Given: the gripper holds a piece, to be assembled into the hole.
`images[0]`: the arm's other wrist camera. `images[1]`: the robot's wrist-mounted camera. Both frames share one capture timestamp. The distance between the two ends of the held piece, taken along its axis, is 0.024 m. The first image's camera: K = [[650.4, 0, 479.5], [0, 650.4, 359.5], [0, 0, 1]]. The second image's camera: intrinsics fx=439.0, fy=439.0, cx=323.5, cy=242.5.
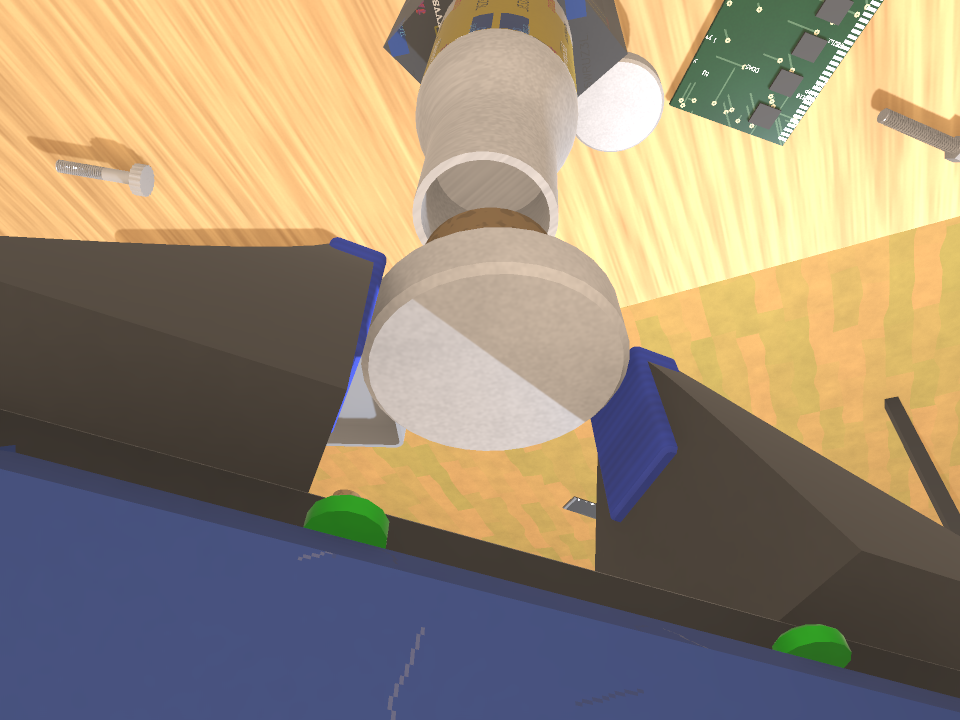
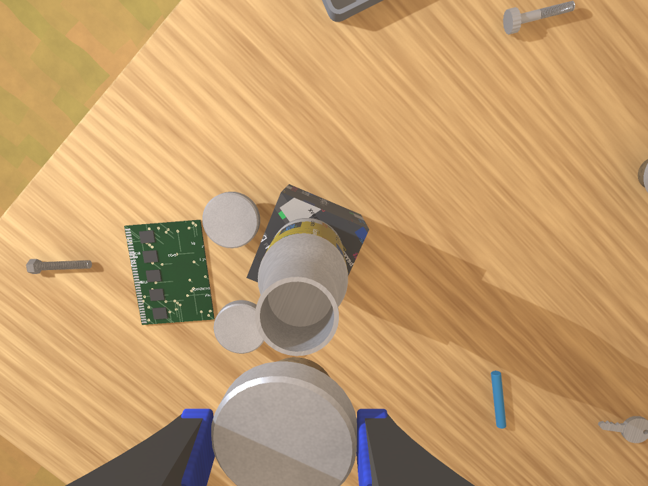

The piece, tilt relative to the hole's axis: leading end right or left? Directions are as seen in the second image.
right
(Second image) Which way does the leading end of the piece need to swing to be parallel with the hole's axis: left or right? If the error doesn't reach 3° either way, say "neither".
left
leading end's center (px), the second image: [297, 390]
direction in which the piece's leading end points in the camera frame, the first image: [-0.03, -0.71, 0.70]
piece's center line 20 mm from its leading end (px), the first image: [494, 354]
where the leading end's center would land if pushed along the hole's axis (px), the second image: [302, 345]
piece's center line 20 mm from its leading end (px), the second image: [284, 435]
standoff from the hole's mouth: 30.3 mm
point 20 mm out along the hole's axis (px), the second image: [293, 341]
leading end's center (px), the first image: [488, 266]
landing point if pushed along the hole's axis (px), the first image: [497, 172]
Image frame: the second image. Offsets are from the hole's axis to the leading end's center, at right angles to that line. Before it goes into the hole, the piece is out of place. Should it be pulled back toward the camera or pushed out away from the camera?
Pulled back
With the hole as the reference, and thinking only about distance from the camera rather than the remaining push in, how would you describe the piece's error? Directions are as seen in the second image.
Further from the camera than the target
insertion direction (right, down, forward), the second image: [0.00, -0.21, 0.98]
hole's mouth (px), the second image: [296, 317]
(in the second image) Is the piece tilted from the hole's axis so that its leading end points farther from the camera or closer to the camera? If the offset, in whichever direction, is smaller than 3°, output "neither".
neither
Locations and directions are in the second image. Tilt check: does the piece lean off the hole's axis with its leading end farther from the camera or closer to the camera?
closer
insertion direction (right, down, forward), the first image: [0.07, -0.70, 0.71]
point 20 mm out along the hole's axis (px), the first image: [478, 279]
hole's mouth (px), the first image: [485, 219]
